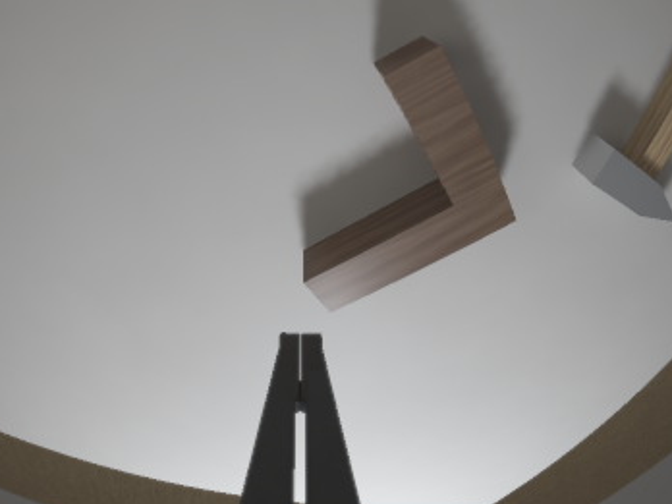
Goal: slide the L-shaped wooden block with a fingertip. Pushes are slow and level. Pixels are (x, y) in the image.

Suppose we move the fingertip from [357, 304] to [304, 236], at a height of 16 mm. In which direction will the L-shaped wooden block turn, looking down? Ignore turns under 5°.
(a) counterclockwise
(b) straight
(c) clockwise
c
